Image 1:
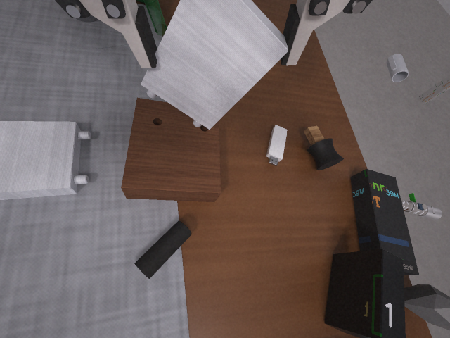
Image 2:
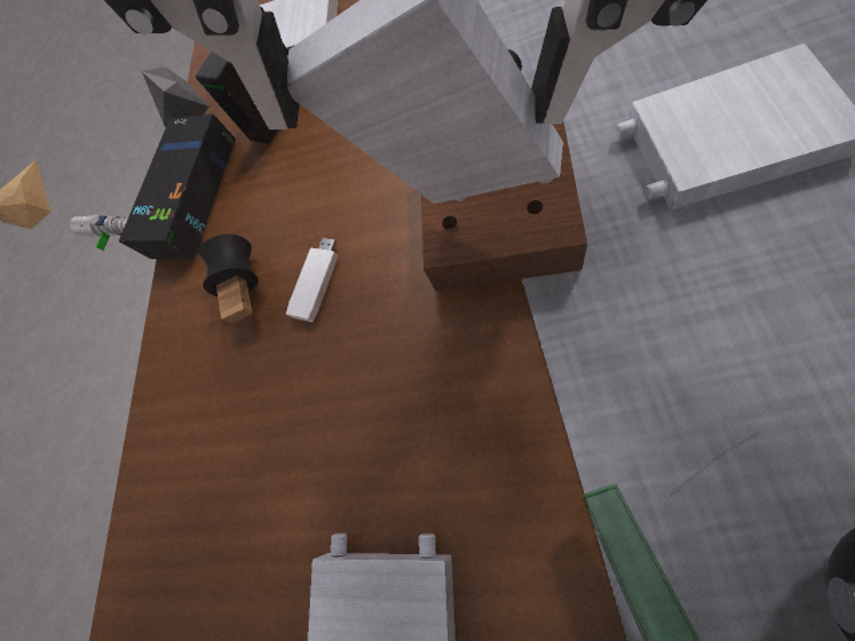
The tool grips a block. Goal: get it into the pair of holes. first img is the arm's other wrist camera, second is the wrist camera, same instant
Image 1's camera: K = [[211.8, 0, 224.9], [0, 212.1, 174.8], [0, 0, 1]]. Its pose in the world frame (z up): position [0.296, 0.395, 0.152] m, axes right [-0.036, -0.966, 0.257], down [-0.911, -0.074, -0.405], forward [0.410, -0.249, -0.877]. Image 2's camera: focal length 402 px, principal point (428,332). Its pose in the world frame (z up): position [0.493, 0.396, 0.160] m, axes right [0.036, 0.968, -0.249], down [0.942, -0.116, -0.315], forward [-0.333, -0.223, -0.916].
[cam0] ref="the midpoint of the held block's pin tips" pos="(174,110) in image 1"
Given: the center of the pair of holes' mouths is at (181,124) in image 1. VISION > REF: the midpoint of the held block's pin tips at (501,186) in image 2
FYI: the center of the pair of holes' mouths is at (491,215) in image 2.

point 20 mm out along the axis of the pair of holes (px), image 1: (183,106)
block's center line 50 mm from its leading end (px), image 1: (218,50)
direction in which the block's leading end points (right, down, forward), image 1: [-0.60, 0.40, 0.69]
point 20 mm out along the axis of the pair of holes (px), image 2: (485,182)
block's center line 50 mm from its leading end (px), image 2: (416,97)
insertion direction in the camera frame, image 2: [0.25, 0.31, 0.92]
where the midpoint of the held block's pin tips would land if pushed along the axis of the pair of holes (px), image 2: (504,211)
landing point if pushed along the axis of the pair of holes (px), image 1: (173,124)
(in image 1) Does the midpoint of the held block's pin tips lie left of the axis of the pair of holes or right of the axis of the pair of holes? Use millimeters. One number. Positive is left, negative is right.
5
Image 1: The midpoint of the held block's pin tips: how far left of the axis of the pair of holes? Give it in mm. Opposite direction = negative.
5
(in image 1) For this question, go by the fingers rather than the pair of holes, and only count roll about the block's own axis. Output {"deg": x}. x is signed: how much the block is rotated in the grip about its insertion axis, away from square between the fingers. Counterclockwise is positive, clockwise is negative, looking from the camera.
{"deg": -12}
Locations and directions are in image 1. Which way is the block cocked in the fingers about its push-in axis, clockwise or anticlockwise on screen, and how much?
clockwise, 12°
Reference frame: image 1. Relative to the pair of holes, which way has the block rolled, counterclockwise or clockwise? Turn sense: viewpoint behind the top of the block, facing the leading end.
clockwise
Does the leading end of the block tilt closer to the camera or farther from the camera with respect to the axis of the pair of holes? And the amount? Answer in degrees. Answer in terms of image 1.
closer, 4°
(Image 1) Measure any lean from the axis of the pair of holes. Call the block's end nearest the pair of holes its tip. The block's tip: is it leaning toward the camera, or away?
toward
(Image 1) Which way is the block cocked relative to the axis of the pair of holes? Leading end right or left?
left
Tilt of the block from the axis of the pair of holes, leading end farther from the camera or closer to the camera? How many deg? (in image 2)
farther, 3°
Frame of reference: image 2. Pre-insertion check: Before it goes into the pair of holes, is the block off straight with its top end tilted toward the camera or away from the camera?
Its top end is tilted 3° toward the camera.
